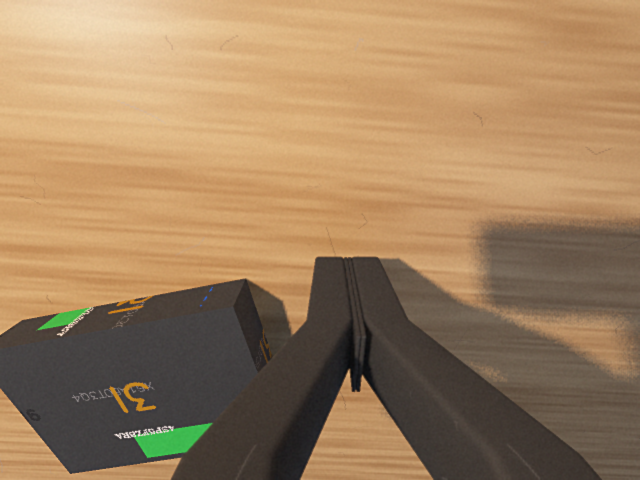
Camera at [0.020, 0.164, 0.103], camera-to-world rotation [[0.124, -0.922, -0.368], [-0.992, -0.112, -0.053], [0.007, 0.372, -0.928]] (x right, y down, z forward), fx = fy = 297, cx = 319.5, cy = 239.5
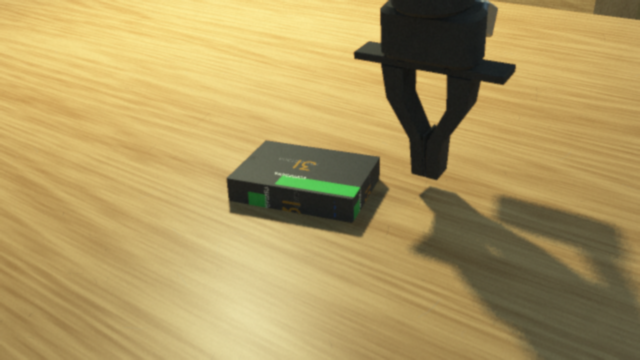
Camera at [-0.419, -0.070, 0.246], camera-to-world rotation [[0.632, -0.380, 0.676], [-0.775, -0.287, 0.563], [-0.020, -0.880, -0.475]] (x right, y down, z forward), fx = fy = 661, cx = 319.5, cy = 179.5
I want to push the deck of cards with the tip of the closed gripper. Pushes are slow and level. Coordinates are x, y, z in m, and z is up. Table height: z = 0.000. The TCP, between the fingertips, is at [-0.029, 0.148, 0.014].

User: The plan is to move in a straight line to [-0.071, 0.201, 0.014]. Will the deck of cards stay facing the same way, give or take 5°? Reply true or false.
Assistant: true

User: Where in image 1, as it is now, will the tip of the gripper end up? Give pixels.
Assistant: [191, 362]
